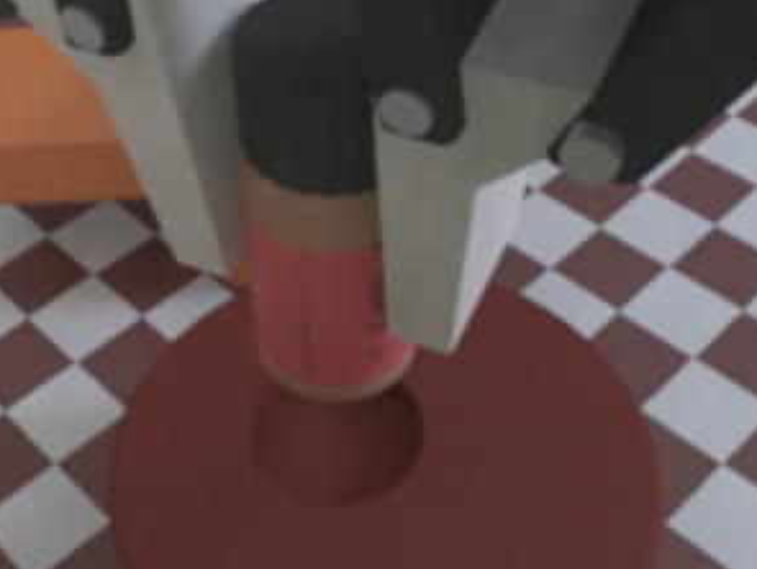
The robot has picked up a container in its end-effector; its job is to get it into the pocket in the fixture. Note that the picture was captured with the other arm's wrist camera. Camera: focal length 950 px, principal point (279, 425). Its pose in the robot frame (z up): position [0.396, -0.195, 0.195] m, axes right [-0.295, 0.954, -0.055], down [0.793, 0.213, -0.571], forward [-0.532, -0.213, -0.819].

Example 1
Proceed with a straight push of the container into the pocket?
Yes. It's lined up and straight, so push it straight in.

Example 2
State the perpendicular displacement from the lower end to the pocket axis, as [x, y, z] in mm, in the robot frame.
[-1.0, -0.6, 0.0]

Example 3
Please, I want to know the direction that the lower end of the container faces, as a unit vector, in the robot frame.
[0.00, 0.00, -1.00]

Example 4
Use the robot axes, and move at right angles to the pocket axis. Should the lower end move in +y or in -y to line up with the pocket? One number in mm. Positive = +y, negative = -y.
-0.6

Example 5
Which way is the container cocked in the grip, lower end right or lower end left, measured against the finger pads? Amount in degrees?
1 degree left

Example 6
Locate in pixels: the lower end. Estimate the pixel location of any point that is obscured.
(336, 347)

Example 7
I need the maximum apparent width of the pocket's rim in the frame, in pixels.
178

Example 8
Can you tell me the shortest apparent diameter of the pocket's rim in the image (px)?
146

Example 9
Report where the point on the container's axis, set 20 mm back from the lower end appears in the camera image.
(335, 247)

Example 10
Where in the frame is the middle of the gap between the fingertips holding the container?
(343, 239)

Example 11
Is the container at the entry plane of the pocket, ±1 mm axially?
no

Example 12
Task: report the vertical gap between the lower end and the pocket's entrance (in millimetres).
22.2

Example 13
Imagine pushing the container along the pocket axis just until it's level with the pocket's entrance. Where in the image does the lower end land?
(337, 434)

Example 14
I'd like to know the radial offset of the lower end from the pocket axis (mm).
1.2
